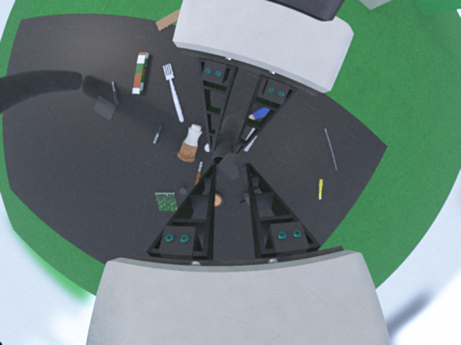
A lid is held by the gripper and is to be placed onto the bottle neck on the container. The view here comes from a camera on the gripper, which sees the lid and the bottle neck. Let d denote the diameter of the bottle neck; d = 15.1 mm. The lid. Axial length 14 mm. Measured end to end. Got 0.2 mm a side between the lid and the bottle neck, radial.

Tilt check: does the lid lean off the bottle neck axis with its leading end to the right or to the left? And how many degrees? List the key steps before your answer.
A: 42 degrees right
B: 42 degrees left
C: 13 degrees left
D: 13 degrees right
Leading end at (234, 162)
10 mm back along its center line: (229, 168)
If it were straight, that would be at (232, 169)
The difference has a component of 2.7 px to the left
At about 1.19 px/mm, that's 2.7 / 1.19 = 2.3 mm
Its tail end leans asin(2.3 / 10) = 13° that way, so its leading end points to the right
=> D
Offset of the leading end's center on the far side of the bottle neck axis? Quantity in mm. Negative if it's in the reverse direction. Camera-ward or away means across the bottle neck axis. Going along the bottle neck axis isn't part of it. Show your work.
Leading end at (234, 162), bottle neck at (219, 162)
Gap along the axis ≈ 3.7 mm
Pushed straight on, it lands at (234, 160)
Its miss has a component of 6.7 px nearer to the camera
Scale that way ≈ 0.89 px/mm
Offset = 6.7 / 0.89 = 7.5 mm
=> -7.5
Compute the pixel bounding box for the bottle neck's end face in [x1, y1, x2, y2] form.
[211, 155, 227, 168]
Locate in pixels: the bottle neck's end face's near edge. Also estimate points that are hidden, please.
(221, 155)
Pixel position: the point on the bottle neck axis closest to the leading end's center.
(218, 164)
